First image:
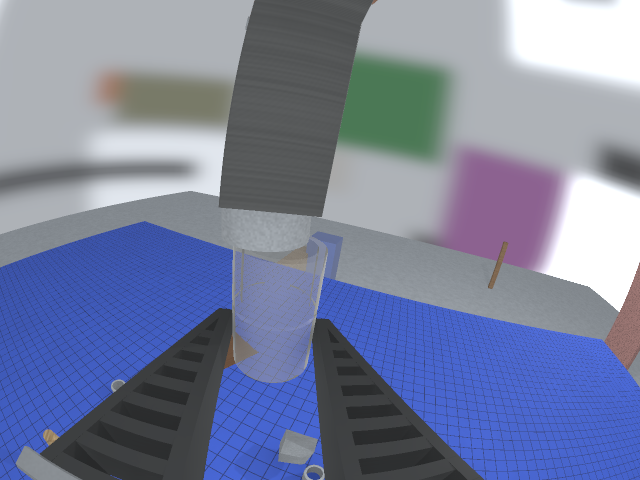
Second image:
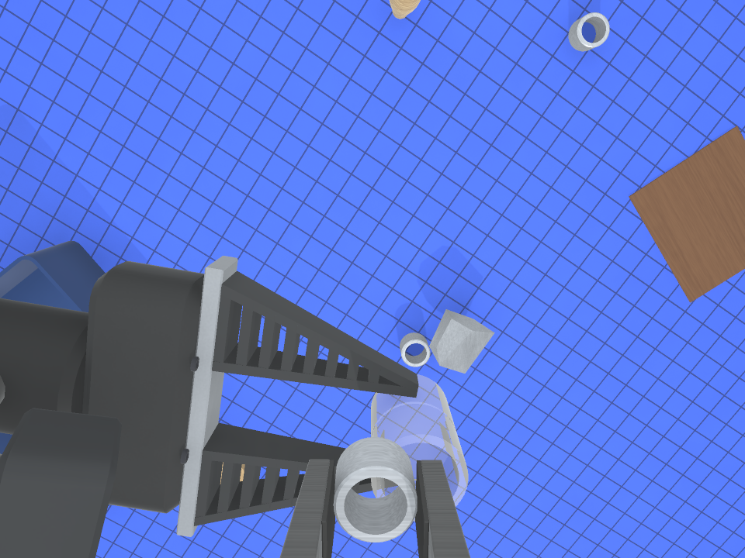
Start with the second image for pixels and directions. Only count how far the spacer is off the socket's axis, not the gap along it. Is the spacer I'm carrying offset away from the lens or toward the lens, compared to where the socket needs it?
It's offset toward the lens.

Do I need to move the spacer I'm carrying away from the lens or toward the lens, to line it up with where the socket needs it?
I need to move it away from the lens.

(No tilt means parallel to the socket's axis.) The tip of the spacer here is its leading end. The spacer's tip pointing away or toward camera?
away

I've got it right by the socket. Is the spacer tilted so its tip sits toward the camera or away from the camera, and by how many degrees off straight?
Tip away from the camera, 2°

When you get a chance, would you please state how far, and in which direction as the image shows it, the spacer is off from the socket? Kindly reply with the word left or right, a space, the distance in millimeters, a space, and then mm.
left 13.4 mm

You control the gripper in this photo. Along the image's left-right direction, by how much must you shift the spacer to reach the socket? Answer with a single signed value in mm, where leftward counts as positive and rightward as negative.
-13.4 mm
